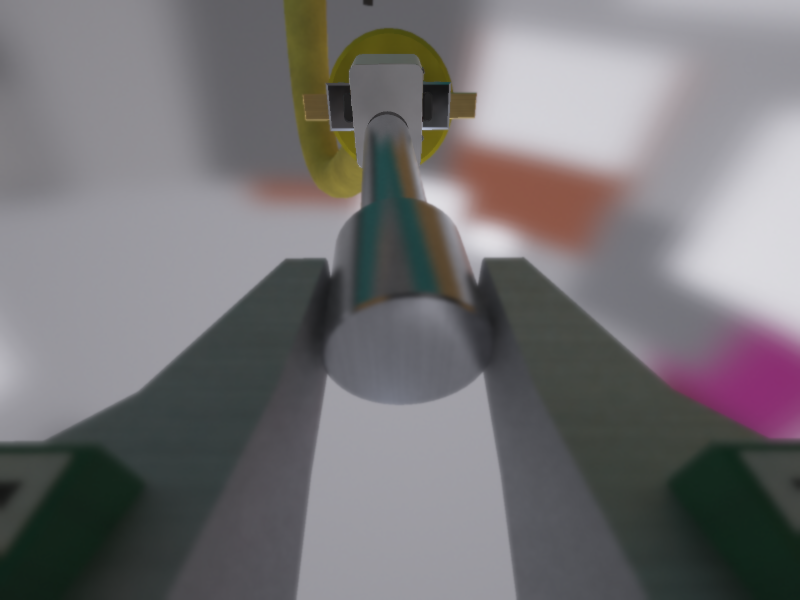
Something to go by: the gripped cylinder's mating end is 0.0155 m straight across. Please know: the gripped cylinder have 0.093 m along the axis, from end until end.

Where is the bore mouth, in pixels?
(387, 134)
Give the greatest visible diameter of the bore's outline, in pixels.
45
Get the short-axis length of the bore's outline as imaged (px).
43
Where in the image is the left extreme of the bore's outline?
(366, 133)
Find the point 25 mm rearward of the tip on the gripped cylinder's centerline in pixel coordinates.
(390, 167)
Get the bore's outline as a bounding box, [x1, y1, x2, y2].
[366, 111, 409, 156]
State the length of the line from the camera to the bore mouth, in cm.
14.2 cm
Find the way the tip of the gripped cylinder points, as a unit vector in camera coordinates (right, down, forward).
[-0.07, -0.67, 0.74]
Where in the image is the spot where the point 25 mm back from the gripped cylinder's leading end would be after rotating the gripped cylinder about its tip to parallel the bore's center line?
(386, 167)
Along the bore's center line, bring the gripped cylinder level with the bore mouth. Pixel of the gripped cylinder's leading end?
(387, 126)
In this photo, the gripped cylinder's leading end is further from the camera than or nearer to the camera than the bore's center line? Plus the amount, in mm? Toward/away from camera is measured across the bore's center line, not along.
2.7 mm nearer
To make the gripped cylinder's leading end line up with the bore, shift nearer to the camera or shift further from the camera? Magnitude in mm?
2.7 mm further
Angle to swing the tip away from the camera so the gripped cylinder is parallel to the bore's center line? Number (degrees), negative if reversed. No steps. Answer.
0
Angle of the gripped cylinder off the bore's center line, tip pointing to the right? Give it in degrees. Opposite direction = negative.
-3
